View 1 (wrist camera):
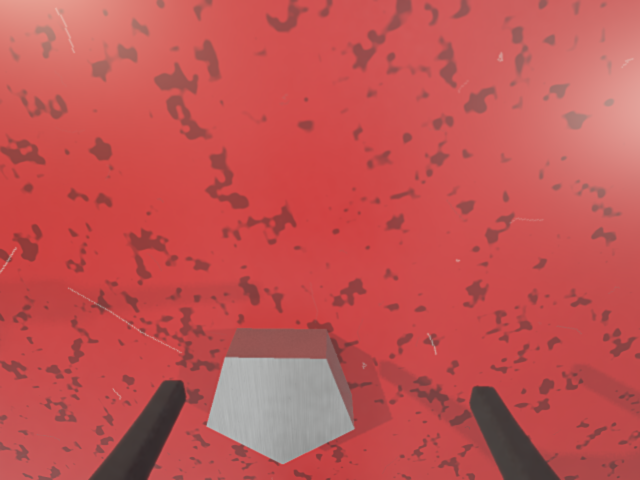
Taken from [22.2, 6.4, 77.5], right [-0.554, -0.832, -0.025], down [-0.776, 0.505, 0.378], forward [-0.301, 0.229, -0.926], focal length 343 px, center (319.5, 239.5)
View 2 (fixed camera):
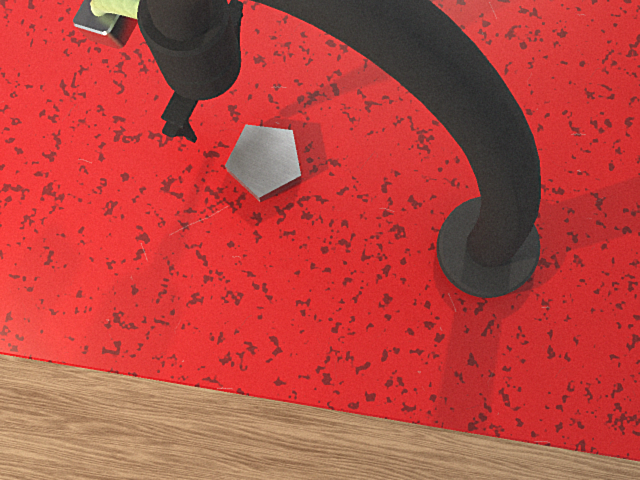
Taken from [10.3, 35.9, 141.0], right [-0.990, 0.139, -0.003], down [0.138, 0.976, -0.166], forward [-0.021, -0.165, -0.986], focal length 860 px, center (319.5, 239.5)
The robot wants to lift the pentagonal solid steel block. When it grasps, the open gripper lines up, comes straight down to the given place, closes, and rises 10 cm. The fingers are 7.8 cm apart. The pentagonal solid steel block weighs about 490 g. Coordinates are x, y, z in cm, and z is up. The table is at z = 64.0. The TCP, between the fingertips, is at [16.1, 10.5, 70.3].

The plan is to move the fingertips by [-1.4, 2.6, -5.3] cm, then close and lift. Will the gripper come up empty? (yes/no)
yes
